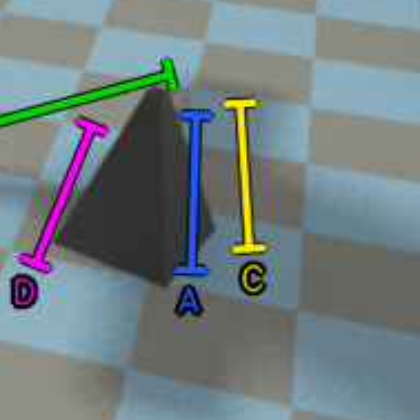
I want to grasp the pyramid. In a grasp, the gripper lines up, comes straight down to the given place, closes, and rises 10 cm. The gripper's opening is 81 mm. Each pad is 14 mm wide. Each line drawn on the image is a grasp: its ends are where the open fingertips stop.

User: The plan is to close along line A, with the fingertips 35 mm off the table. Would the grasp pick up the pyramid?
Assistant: No.
